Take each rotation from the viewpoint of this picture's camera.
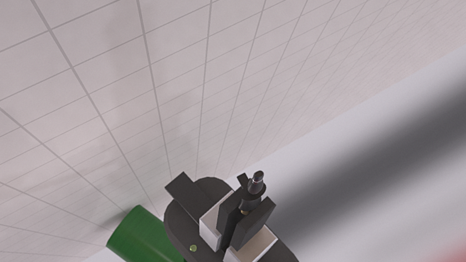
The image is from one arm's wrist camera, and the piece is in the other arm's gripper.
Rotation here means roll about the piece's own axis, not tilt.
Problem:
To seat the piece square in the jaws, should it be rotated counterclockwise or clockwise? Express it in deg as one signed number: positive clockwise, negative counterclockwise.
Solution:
-15
